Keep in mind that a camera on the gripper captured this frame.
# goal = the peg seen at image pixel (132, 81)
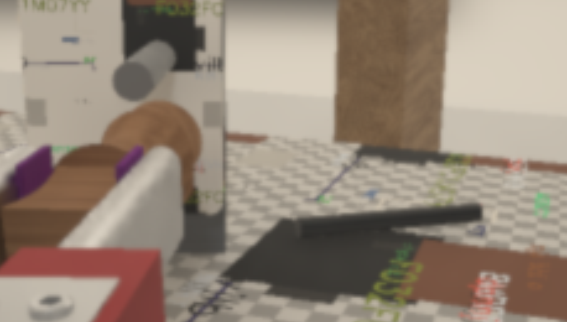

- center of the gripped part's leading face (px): (162, 140)
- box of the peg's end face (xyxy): [112, 61, 152, 101]
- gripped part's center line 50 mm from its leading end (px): (93, 205)
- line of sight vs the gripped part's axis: 22 deg
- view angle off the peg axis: 13 deg
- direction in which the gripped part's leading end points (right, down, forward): [0.04, -0.28, 0.96]

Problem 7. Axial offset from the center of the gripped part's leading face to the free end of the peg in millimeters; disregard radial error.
Hard to tell when looking along the axis: probably 0 to 12 mm. A side view would help.
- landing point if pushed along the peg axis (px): (163, 138)
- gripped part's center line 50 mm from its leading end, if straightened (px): (127, 198)

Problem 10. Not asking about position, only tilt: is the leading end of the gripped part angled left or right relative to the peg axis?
right

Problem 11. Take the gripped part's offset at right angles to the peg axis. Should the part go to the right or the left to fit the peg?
It should go to the left.

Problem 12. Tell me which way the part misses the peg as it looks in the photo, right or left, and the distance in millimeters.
Right, 7 millimeters

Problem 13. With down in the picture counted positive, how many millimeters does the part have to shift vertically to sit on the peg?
-15 mm

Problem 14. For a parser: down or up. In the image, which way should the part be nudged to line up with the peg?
up

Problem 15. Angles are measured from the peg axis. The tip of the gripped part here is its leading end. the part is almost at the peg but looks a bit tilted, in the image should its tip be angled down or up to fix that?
its tip should be angled down.

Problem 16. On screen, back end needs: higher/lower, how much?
Higher, 2°
